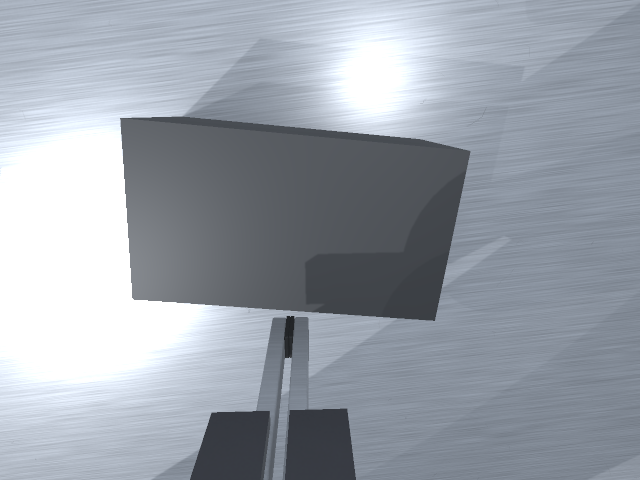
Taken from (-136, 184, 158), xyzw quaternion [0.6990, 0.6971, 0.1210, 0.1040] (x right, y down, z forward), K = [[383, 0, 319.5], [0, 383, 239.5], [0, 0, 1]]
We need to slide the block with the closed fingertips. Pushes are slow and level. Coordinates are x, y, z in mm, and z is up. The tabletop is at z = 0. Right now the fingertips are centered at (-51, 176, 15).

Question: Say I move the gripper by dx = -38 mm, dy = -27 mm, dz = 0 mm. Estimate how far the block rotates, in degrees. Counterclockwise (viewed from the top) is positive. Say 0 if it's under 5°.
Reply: -18

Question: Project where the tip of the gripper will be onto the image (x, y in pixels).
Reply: (219, 240)
